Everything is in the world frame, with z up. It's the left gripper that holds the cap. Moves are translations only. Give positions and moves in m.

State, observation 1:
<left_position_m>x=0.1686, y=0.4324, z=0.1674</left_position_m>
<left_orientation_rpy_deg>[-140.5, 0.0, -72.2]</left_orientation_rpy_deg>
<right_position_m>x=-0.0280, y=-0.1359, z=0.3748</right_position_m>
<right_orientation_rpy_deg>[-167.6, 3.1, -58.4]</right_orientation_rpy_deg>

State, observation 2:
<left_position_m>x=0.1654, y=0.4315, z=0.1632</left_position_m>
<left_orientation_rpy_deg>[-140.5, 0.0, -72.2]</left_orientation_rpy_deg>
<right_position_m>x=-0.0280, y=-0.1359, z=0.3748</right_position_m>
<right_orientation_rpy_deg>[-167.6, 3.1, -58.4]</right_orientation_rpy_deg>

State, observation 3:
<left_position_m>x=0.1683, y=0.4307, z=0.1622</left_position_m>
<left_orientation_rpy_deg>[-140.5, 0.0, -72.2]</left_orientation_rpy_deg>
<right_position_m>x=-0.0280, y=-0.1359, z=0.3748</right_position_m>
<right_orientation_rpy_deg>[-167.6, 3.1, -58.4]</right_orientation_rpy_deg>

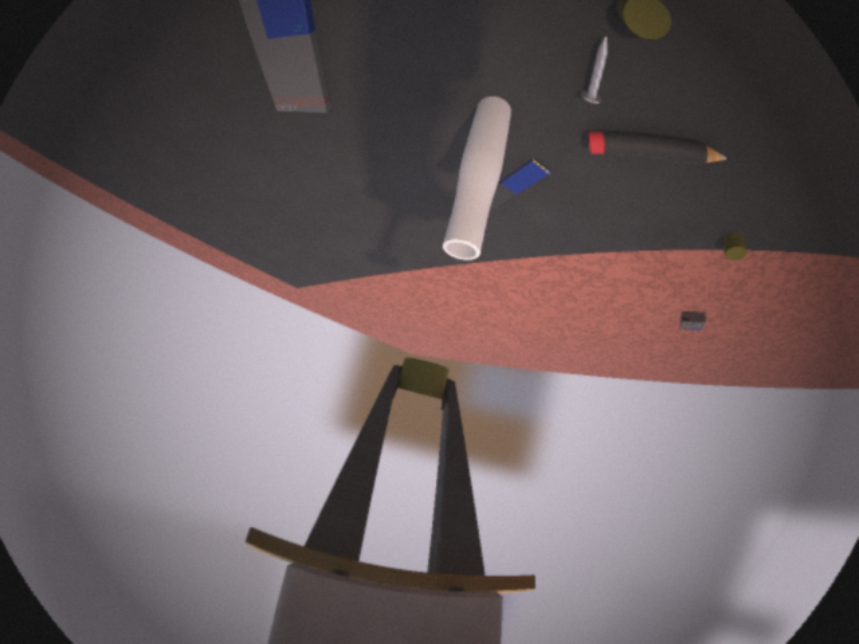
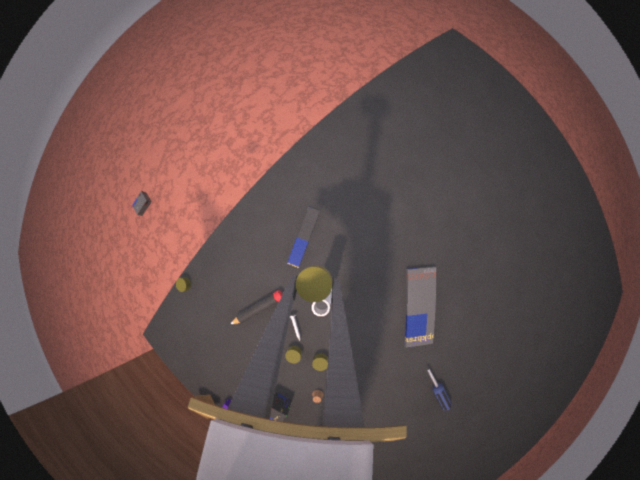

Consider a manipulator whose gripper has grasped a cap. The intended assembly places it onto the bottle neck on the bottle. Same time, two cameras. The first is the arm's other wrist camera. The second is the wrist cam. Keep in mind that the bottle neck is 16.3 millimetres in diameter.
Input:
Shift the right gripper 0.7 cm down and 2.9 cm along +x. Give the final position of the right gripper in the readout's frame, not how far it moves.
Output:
x=0.0010, y=-0.1359, z=0.3678
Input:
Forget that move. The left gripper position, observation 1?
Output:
x=0.1686, y=0.4324, z=0.1674
